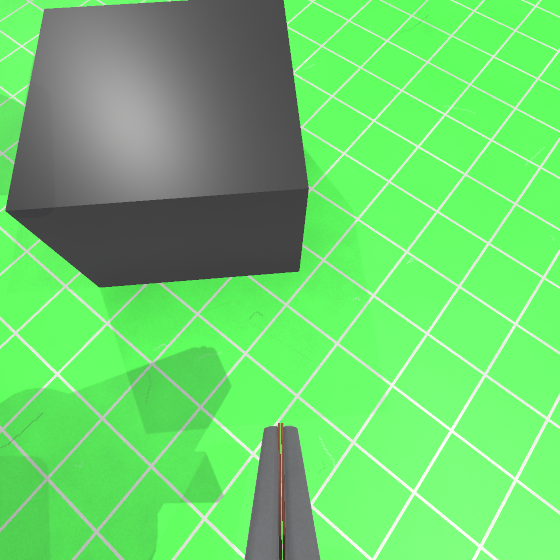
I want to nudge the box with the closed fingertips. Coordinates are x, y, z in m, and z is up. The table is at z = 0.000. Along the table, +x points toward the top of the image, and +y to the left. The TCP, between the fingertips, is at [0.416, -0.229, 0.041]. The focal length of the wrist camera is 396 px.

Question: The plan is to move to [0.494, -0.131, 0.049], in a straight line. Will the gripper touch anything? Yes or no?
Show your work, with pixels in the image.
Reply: Path of the gripper's tip: [280, 438] to [15, 210]
Height above the table: 0.041 m to 0.049 m
After 0.101 m, a finger hits the box at [51, 231].
Answer: Yes
